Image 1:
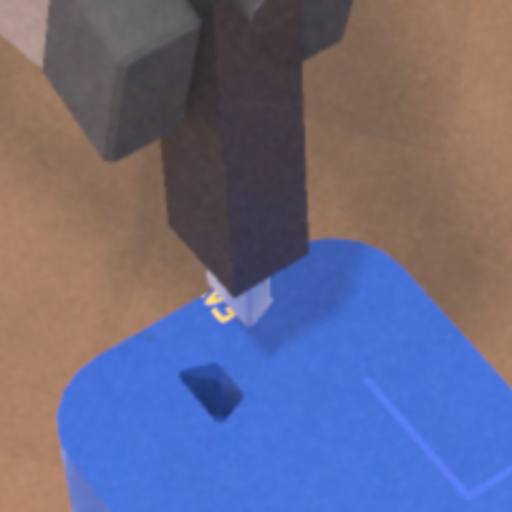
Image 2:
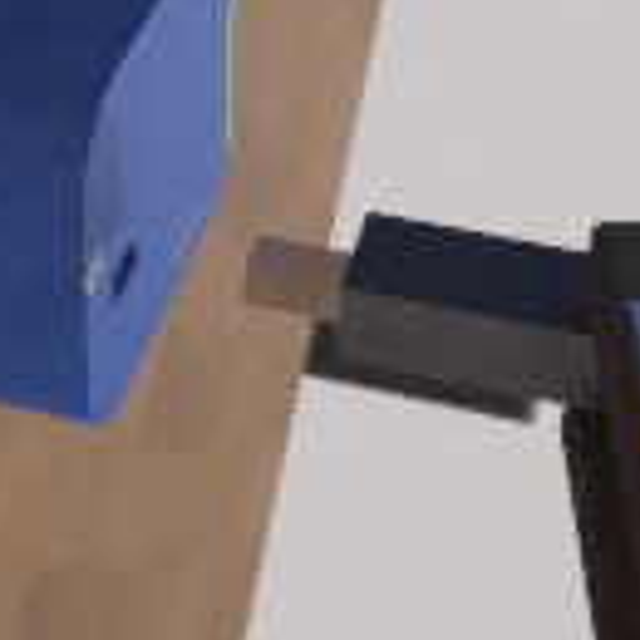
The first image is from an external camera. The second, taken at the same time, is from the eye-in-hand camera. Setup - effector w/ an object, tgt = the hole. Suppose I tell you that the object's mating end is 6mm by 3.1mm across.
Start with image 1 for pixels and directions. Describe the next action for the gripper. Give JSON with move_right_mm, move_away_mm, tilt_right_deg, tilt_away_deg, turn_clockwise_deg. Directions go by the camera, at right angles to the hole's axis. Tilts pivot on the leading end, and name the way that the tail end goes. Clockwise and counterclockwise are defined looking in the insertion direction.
{"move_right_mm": -3.0, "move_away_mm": -1.7, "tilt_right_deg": -1, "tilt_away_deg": 1, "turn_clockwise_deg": 1}
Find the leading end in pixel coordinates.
[242, 296]
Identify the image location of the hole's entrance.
[214, 389]
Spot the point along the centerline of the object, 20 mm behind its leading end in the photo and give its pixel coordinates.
[232, 145]
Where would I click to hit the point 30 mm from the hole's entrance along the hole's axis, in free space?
[191, 166]
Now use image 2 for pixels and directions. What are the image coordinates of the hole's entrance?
[124, 271]
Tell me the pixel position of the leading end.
[251, 264]
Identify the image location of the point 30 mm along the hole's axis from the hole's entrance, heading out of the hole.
[500, 351]
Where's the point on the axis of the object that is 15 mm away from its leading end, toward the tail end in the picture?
[444, 302]
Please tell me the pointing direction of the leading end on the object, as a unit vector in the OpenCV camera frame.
[-0.96, -0.17, 0.20]
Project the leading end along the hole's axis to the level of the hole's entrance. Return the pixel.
[123, 237]
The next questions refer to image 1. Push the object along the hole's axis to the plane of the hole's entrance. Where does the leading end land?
[248, 369]
